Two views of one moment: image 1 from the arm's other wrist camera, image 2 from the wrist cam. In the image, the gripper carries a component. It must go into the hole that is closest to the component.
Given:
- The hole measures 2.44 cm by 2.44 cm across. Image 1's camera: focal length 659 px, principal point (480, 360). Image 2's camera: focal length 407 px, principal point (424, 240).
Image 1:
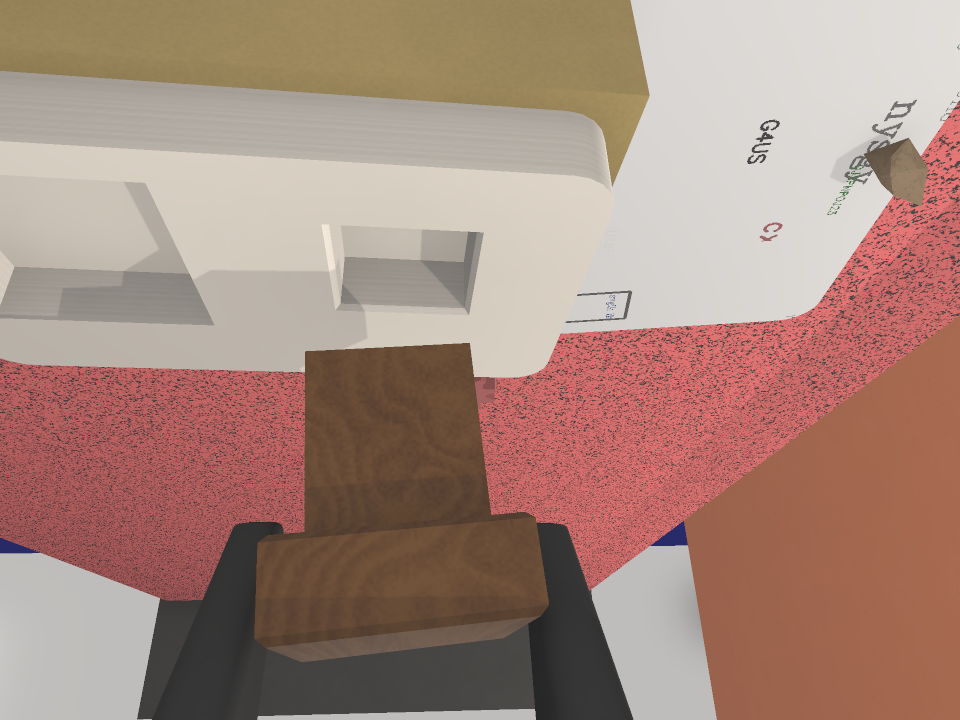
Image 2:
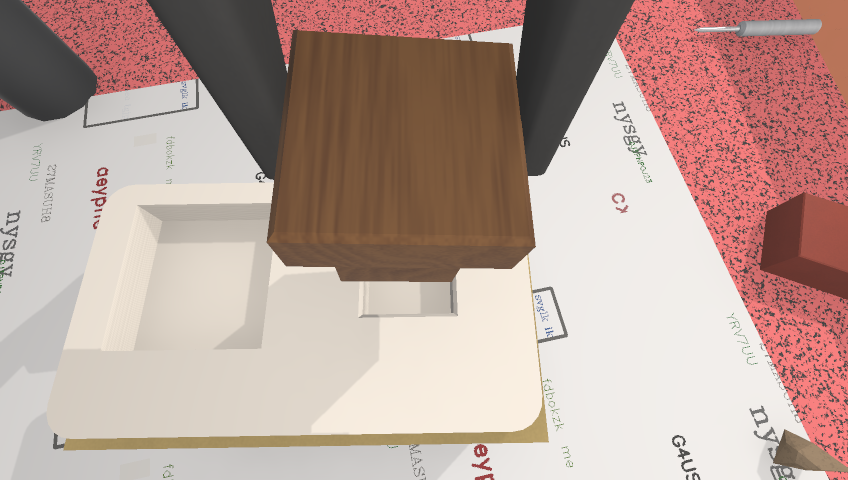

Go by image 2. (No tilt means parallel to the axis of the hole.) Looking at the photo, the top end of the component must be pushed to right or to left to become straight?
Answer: left
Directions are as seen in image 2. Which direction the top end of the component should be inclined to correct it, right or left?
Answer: It should be inclined to the left.
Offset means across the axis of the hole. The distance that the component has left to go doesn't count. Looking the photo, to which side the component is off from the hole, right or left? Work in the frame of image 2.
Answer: Left
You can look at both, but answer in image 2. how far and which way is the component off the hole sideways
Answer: 1.0 mm left
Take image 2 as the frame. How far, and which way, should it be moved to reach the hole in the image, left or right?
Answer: 1.0 mm right
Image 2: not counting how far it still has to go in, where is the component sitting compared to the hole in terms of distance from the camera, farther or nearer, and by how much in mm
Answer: farther, 2.8 mm
